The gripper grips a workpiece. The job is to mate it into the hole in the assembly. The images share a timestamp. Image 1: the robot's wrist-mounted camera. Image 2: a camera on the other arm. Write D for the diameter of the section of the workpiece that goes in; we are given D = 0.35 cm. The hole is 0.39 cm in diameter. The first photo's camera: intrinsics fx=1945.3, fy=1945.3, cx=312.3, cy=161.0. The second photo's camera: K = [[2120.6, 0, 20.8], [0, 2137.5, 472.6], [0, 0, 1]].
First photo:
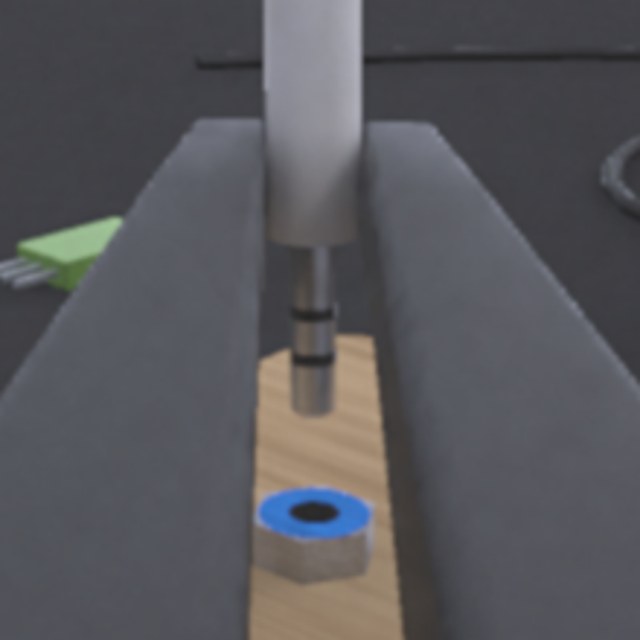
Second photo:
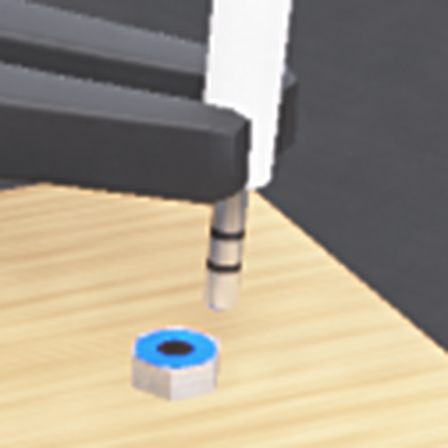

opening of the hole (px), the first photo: (314, 512)
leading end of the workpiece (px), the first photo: (313, 413)
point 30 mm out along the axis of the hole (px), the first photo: (324, 121)
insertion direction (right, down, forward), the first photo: [-0.02, 0.96, 0.27]
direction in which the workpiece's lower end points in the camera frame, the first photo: [0.00, 0.98, 0.21]
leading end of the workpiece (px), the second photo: (219, 304)
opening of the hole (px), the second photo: (175, 348)
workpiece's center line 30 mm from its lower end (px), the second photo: (250, 12)
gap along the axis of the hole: 0.006 m
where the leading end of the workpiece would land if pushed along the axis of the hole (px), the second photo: (217, 357)
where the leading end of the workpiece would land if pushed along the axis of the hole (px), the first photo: (311, 486)
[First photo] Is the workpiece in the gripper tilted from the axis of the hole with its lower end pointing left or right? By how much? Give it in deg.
right, 1 deg
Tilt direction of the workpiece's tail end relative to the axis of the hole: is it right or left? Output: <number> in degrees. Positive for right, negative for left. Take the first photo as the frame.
-1
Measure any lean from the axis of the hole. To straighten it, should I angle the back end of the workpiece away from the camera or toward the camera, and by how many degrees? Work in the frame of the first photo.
Toward the camera, 3 degrees
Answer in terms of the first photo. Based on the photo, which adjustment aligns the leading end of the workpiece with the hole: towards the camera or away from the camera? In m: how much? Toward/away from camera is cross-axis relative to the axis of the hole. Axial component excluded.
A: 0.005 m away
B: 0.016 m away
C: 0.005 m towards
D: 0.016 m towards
C
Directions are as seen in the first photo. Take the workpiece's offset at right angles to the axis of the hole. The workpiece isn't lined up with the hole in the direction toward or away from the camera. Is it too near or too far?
Too far
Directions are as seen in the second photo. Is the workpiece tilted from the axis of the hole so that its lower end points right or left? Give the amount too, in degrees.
left, 4 deg
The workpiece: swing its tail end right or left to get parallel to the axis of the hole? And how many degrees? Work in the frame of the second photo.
left, 4 deg
